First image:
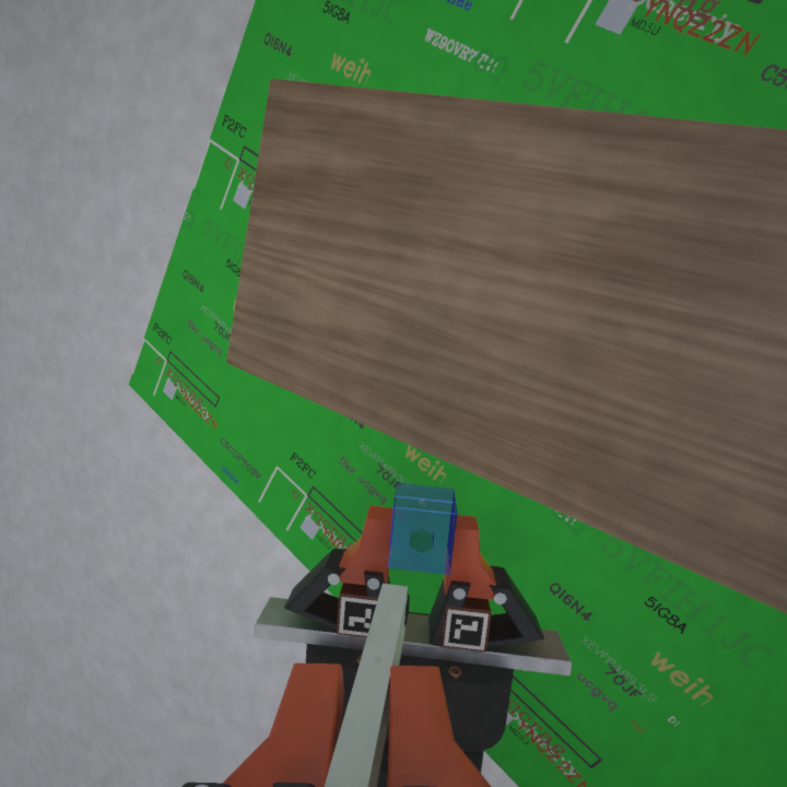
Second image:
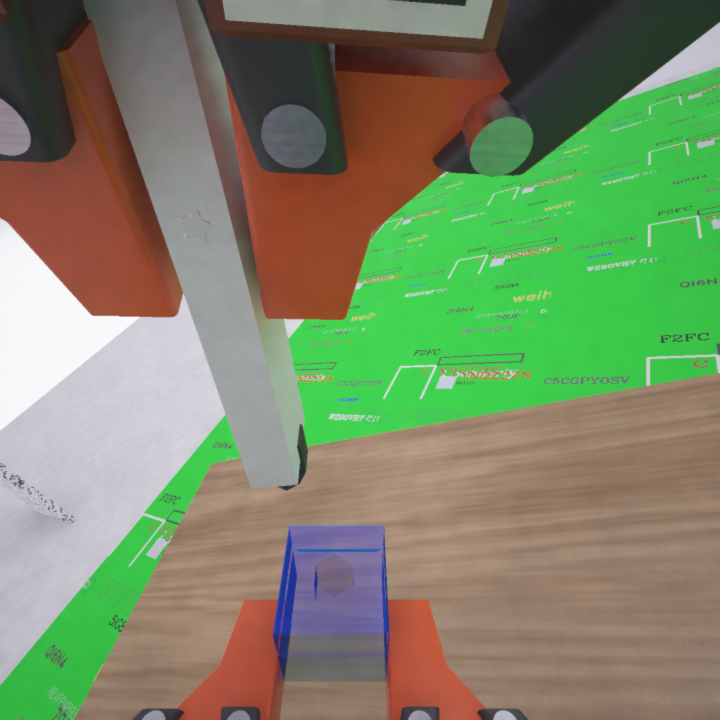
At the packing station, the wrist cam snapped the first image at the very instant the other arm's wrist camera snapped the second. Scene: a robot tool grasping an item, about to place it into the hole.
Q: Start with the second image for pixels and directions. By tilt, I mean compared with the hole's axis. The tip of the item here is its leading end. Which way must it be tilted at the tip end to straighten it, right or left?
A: left

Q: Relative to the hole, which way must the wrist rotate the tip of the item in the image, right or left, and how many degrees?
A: Left, 5 degrees

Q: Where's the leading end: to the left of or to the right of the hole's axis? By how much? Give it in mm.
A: 7 mm left

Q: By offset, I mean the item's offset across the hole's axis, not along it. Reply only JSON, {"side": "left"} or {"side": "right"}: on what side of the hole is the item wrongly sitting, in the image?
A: {"side": "left"}

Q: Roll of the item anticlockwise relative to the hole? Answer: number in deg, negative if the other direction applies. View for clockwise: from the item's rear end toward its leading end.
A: +2

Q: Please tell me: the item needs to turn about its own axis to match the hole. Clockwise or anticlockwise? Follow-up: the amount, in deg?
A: 2 deg clockwise

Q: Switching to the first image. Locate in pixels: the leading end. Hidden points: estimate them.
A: (397, 592)

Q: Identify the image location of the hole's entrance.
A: (422, 541)

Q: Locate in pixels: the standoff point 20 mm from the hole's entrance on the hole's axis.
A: (421, 574)

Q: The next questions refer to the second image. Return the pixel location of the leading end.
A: (287, 479)

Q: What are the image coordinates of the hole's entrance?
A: (334, 573)

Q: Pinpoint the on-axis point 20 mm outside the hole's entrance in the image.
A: (330, 514)

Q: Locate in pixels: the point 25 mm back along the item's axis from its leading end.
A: (255, 357)

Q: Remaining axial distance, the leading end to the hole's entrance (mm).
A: 30 mm

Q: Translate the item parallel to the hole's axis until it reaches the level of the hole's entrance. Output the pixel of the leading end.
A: (301, 575)

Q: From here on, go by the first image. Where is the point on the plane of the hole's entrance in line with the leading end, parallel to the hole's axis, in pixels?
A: (402, 540)
